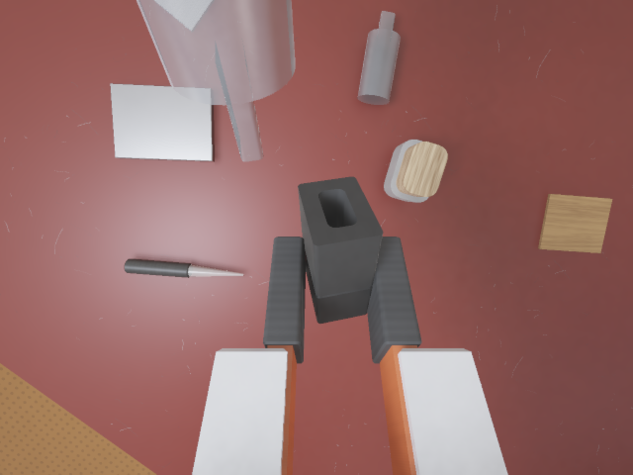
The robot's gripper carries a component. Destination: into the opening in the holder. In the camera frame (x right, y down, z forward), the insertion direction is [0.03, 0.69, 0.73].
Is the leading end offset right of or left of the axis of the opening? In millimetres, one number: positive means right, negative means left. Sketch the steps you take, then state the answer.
Leading end at (251, 146), opening at (336, 207)
Gap along the axis ≈ 9.5 mm
Pushed straight in, it lands at (257, 177)
Its miss has a component of 75.6 px left
Scale that way ≈ 3.8 px/mm
Offset = 75.6 / 3.8 = 19.9 mm
Answer: -19.9

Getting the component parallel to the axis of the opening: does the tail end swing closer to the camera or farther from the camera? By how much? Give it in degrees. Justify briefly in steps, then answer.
If it were straight, the component would be seen about 62° from end-on
It's seen about 54° from end-on
Its tail end leans 62 - 54 = 8° closer to the camera, so its leading end points farther from the camera
Answer: Farther, 8°

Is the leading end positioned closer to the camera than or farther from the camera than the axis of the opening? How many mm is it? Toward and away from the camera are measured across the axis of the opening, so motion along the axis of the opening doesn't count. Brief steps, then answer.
Leading end at (251, 146), opening at (336, 207)
Gap along the axis ≈ 9.5 mm
Pushed straight in, it lands at (257, 177)
Its miss has a component of 36.7 px farther from the camera
Scale that way ≈ 2.33 px/mm
Offset = 36.7 / 2.33 = 15.8 mm
Answer: Farther, 15.8 mm

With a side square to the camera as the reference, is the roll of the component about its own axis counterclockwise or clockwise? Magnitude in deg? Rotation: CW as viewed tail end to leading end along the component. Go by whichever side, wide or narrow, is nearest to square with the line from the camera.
Clockwise, 3°

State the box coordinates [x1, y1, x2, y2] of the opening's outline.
[316, 187, 359, 229]

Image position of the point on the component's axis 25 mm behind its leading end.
(225, 34)

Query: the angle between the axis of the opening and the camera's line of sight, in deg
49°

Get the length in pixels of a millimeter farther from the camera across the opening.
2.7

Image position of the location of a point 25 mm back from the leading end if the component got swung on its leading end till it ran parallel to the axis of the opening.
(226, 28)
